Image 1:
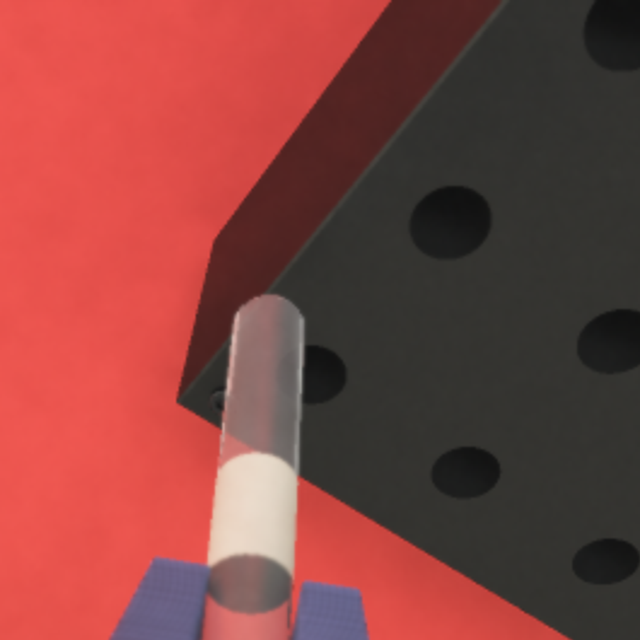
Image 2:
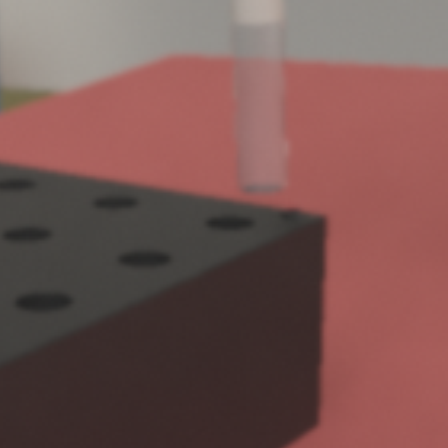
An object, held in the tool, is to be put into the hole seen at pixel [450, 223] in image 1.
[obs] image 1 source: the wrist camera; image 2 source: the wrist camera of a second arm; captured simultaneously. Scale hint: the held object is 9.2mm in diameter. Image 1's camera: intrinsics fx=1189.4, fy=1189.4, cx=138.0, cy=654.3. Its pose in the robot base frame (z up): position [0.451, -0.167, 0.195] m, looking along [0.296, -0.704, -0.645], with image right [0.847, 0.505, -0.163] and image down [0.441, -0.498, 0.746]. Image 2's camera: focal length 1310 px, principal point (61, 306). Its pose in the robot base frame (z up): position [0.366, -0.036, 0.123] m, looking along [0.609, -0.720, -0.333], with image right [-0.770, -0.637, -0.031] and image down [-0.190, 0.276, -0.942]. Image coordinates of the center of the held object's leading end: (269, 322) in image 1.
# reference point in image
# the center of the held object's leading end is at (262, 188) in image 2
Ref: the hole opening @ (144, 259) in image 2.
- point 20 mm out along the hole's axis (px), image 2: (143, 155)
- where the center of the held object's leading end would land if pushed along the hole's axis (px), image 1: (276, 276)
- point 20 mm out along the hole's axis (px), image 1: (451, 310)
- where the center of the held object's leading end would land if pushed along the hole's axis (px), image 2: (261, 245)

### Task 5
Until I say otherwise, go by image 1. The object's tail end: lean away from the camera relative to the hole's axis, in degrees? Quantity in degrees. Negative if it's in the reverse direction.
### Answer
+1

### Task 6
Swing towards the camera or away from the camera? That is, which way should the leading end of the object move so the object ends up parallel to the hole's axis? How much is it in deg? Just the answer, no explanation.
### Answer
away, 1°
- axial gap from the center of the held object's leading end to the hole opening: 11.3 mm

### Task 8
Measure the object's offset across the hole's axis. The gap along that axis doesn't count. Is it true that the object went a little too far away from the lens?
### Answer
Yes
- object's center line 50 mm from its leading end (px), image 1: (247, 603)

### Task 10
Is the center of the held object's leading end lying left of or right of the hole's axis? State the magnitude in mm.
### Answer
left, 22.2 mm

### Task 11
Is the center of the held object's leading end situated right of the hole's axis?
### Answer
no

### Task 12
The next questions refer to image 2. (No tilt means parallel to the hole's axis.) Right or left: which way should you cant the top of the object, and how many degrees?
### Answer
Right, 3 degrees

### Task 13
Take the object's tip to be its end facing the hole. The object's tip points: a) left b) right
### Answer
b
